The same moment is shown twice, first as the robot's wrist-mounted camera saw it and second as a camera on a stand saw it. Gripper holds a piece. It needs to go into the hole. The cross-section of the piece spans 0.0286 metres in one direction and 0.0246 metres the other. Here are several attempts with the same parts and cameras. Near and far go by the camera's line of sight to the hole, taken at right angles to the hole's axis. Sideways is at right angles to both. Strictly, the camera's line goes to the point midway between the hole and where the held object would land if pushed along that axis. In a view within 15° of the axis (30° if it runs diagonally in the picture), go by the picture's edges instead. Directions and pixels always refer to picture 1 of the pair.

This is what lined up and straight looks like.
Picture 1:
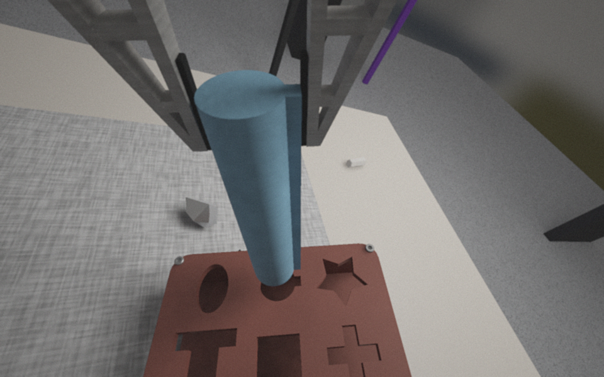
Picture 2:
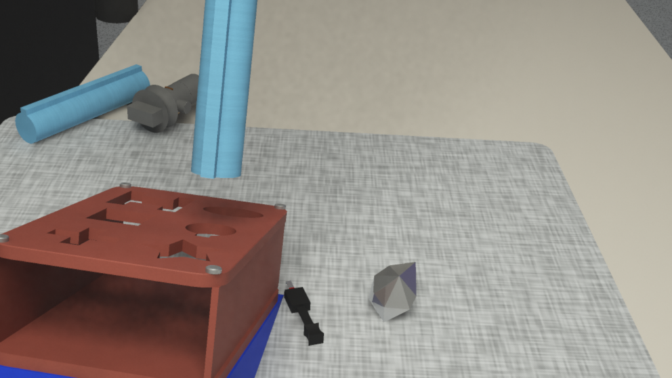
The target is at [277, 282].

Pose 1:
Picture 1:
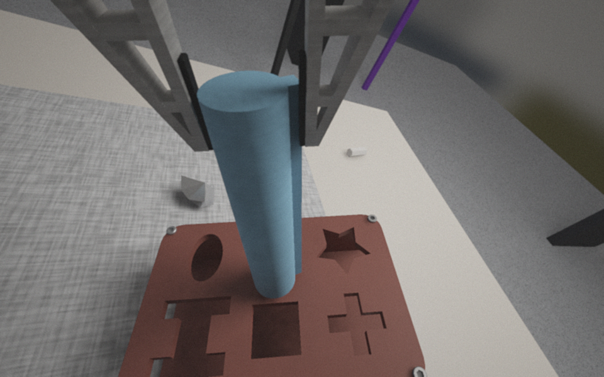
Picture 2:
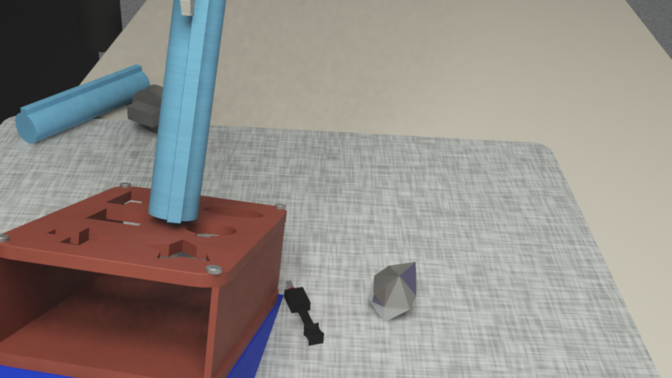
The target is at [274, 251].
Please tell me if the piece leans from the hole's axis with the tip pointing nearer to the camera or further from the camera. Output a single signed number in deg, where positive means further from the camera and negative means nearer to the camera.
-3
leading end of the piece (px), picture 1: [274, 277]

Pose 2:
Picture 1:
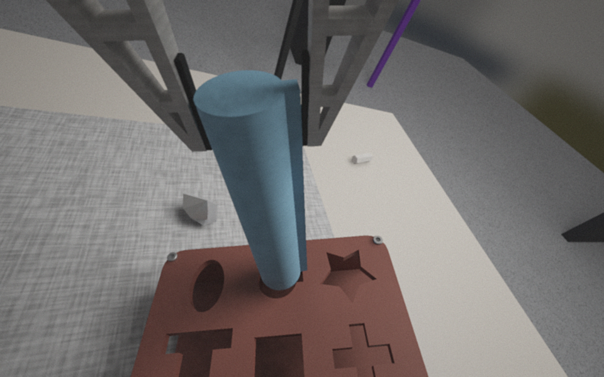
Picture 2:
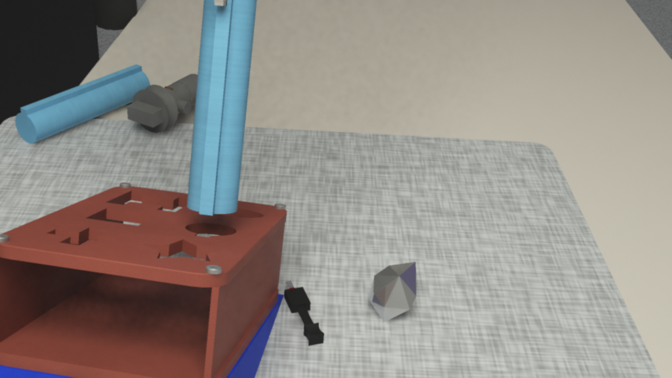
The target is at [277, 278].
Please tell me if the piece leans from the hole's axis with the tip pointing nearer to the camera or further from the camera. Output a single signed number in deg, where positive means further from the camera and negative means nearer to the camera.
0
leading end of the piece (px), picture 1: [280, 270]

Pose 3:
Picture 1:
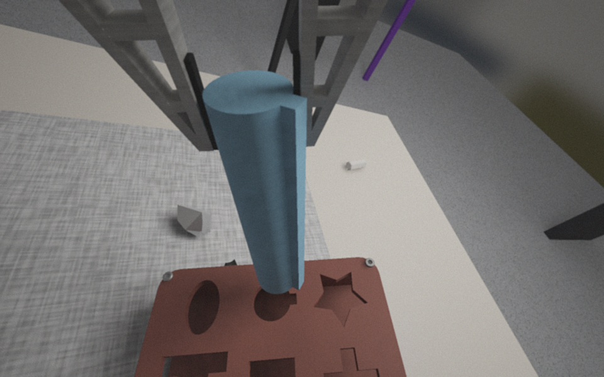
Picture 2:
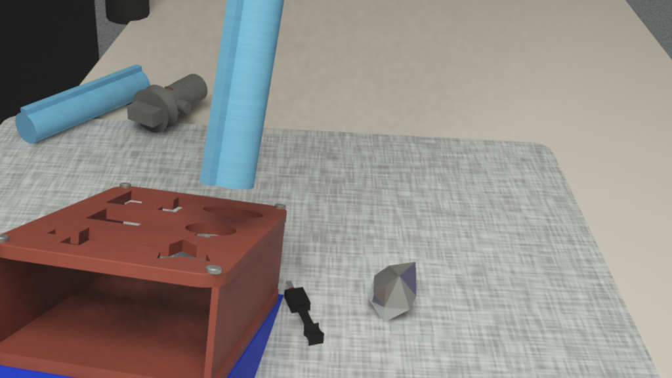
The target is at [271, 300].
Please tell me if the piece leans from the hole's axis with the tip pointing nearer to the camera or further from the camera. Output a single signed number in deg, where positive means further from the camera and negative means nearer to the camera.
-4
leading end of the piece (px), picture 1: [277, 273]

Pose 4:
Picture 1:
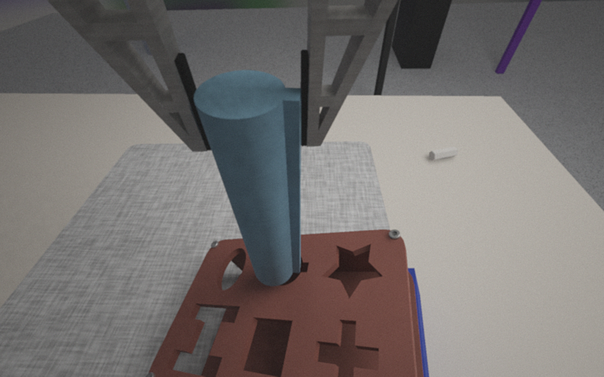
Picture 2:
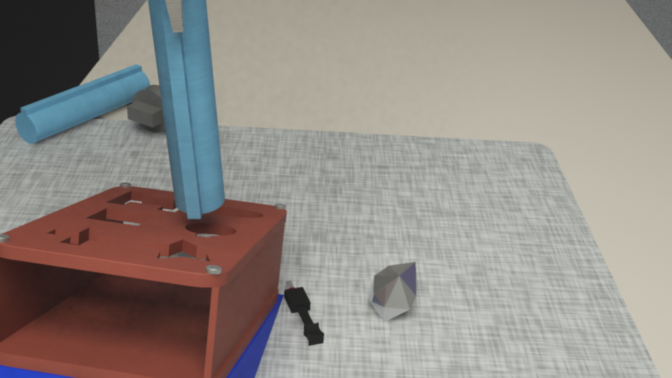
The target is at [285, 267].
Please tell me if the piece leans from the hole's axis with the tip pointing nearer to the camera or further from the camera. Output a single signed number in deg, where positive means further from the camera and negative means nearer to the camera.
21
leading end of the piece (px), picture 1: [274, 266]

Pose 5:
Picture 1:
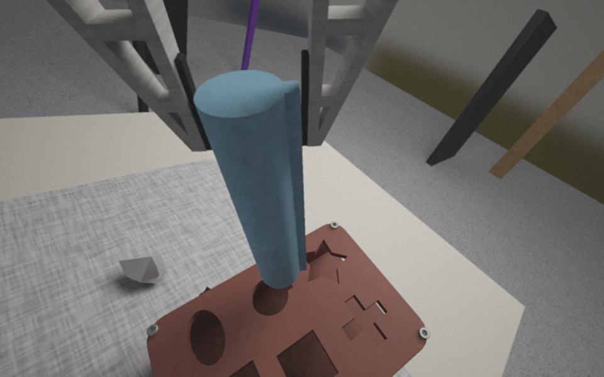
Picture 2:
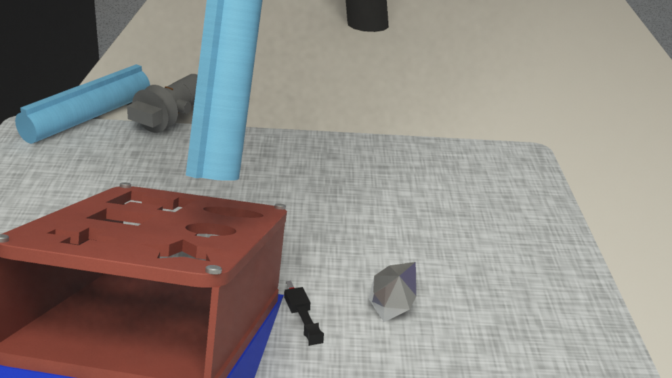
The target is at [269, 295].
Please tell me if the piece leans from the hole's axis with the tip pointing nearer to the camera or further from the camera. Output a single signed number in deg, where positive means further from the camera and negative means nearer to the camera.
-1
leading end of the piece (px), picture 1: [280, 268]
